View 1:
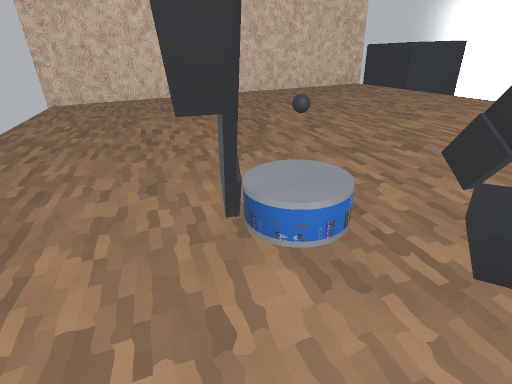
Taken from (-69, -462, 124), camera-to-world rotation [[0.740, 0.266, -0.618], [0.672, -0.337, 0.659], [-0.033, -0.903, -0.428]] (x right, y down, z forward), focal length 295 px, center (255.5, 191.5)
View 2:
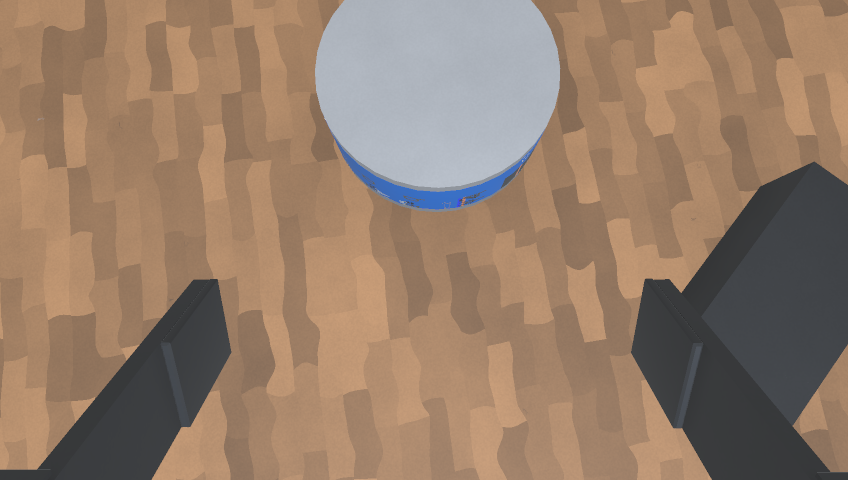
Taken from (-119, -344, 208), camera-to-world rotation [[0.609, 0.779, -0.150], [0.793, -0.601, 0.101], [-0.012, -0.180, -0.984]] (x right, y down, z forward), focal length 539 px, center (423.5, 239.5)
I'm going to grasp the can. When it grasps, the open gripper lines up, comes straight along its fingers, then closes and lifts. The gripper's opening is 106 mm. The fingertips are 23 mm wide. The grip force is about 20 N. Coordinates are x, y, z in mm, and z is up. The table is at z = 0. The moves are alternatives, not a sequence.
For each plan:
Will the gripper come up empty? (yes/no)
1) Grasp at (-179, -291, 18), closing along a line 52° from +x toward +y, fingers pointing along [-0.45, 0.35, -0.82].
no
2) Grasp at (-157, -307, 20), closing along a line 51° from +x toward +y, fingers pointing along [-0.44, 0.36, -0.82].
yes
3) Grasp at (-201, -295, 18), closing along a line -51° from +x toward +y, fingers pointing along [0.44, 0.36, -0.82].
no
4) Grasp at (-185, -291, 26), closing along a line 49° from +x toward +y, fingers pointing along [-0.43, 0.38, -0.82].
no
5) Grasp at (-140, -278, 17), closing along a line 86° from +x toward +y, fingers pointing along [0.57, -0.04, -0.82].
yes
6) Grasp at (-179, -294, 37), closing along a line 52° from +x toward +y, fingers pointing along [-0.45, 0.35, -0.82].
yes
